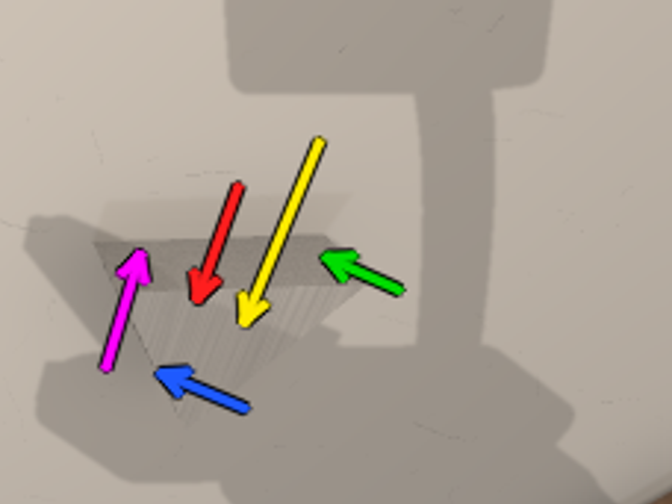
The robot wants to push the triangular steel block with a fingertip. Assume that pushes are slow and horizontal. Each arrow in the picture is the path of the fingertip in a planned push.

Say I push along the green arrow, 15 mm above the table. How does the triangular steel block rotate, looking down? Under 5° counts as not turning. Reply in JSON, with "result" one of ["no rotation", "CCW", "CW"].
{"result": "CCW"}
